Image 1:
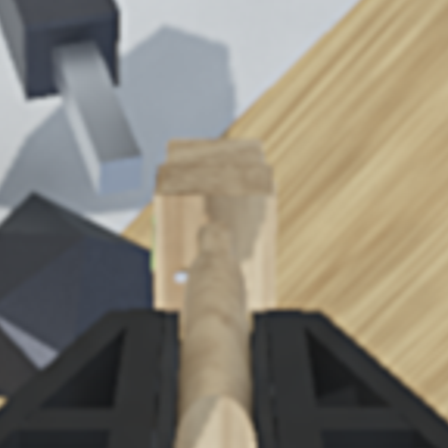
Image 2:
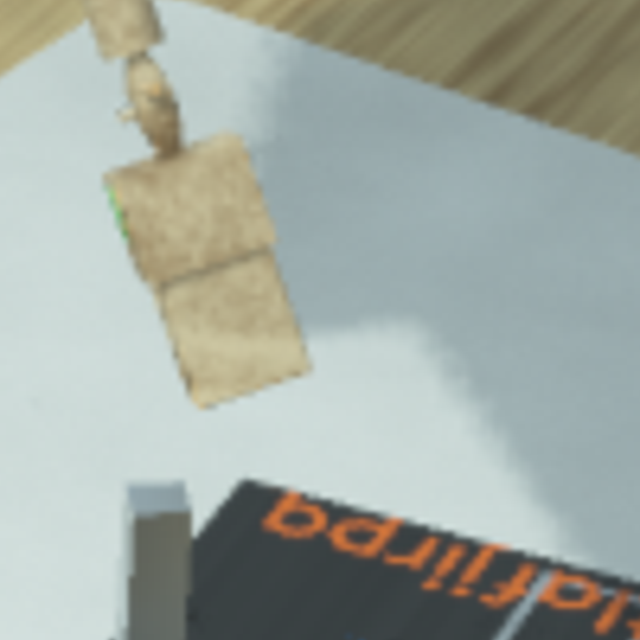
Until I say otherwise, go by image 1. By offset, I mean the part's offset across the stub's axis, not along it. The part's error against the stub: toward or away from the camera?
Toward
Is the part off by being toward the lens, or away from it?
Toward the lens, 1.8 mm.
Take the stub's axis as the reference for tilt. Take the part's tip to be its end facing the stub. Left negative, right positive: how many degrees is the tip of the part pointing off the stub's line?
9°
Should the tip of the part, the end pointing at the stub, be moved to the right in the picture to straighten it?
No
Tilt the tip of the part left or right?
Left
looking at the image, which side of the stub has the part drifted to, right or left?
right
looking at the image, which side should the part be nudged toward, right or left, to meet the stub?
left
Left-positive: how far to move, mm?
9.7 mm
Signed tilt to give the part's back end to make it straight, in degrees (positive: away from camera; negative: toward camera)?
+31°
